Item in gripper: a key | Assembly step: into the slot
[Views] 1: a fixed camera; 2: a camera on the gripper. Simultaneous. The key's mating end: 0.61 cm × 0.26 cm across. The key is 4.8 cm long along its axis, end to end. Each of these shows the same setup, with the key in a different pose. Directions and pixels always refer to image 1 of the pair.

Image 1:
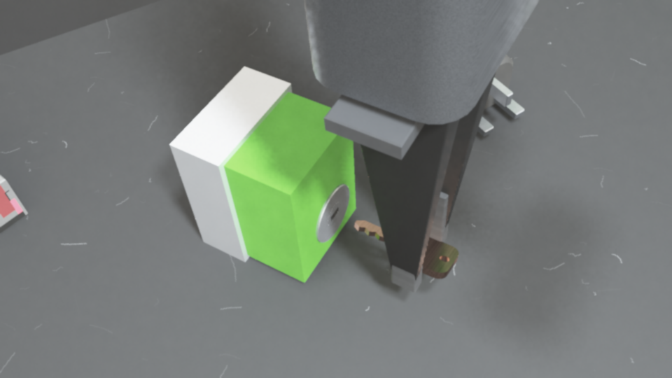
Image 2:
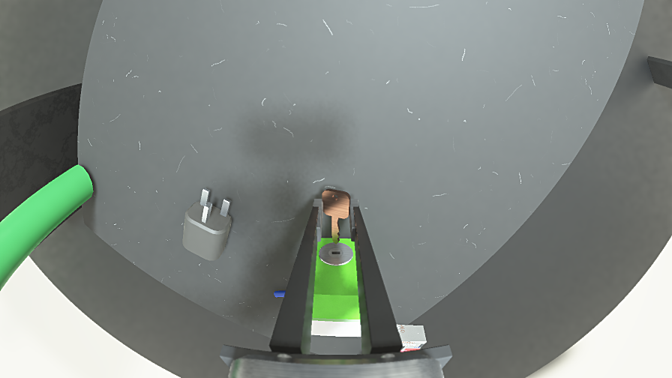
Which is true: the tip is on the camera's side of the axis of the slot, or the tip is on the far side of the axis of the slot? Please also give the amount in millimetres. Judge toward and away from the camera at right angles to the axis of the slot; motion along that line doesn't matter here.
0.2 mm to the camera's side
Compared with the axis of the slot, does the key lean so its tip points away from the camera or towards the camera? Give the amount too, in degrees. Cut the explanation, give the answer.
0°
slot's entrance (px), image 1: x=334, y=214
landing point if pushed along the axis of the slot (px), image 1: x=334, y=214

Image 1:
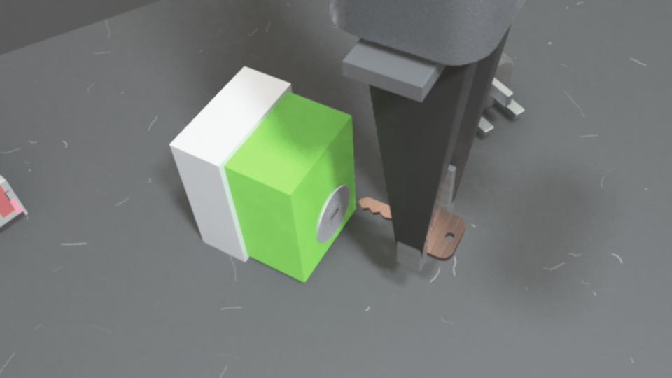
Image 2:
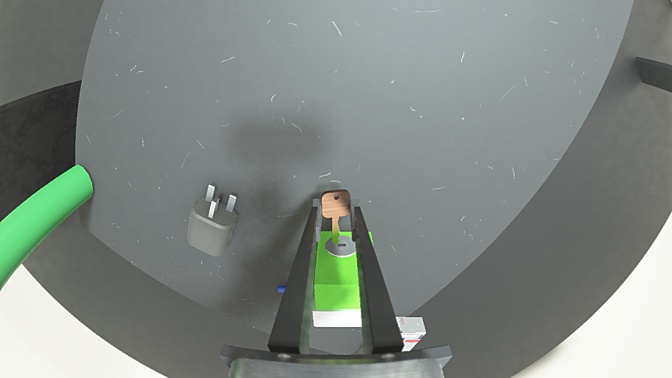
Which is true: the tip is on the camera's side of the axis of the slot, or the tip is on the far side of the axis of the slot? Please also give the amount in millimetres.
5.2 mm to the camera's side
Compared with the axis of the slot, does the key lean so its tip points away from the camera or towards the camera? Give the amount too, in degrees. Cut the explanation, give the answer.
0°
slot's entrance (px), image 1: x=334, y=214
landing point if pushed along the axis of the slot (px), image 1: x=339, y=193

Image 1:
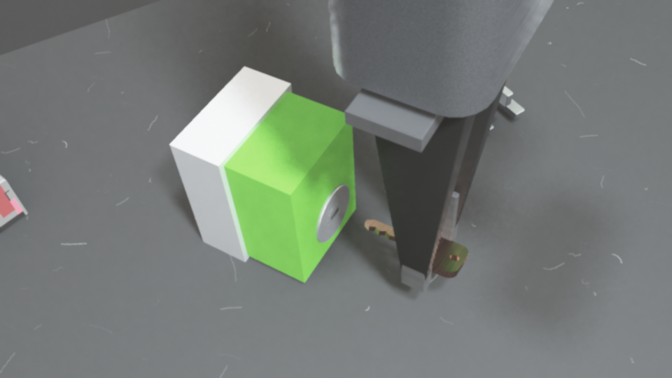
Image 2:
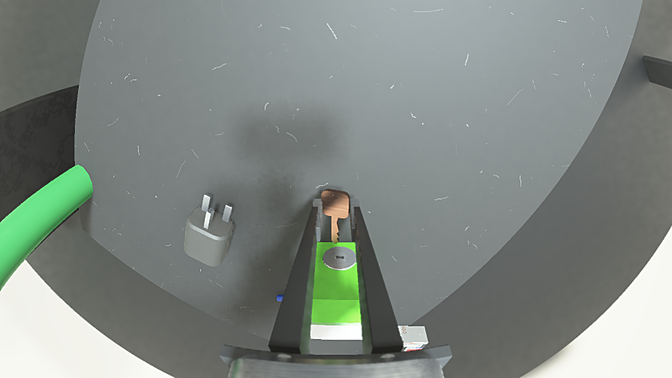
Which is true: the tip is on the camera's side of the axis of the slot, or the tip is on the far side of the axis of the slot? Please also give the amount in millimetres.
3.4 mm to the far side
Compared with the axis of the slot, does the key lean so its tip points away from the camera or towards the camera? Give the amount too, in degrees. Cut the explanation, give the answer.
0°
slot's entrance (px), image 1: x=334, y=214
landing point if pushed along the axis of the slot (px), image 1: x=338, y=211

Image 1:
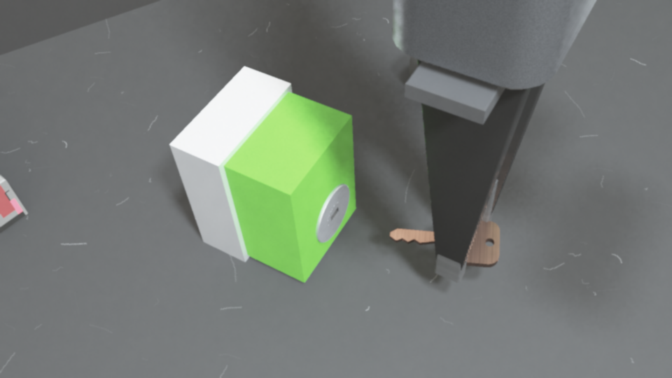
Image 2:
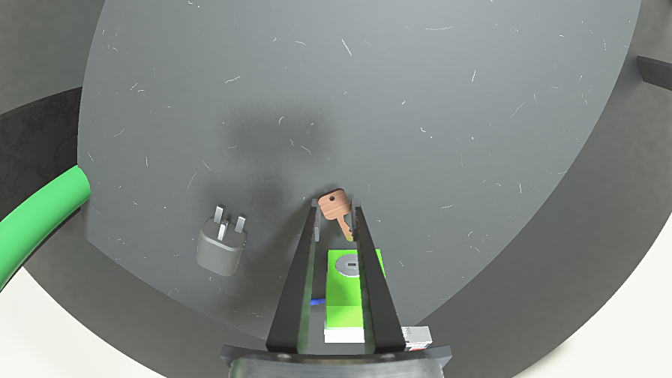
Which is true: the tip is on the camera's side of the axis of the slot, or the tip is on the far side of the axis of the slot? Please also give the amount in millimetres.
0.6 mm to the far side
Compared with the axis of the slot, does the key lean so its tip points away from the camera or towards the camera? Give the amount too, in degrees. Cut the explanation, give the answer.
11° towards
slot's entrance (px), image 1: x=334, y=214
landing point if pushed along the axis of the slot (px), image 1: x=336, y=211

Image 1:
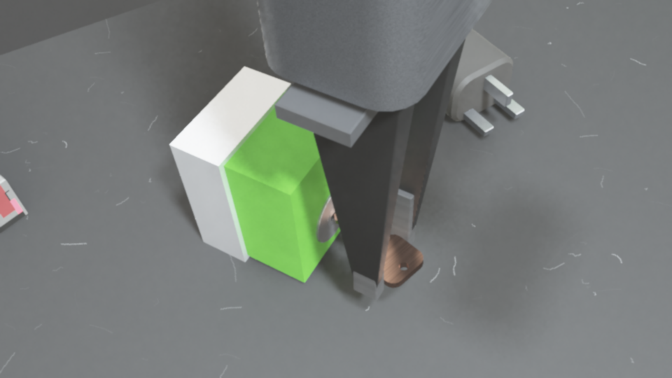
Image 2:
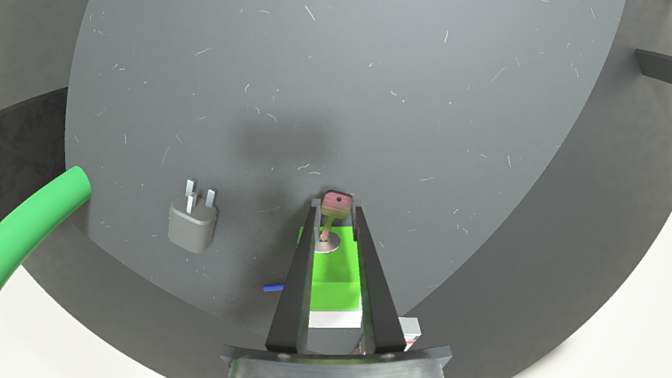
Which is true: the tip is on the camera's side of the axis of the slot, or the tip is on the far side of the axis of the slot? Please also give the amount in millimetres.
0.2 mm to the far side
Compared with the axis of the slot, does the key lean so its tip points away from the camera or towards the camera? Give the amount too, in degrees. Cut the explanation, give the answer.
13° away
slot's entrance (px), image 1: x=334, y=214
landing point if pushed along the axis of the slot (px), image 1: x=334, y=214

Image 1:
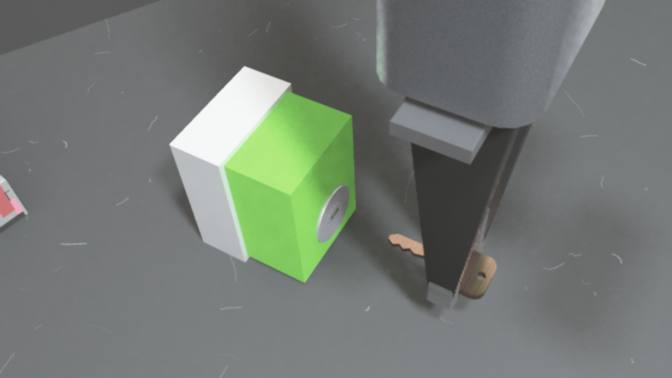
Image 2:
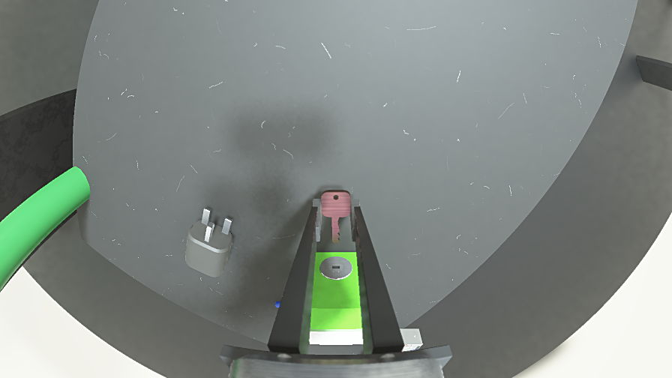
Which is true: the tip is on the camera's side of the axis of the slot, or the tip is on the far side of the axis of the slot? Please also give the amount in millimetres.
0.0 mm
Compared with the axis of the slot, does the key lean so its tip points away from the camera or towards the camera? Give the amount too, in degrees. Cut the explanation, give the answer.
0°
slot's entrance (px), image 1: x=334, y=214
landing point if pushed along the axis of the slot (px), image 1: x=334, y=214
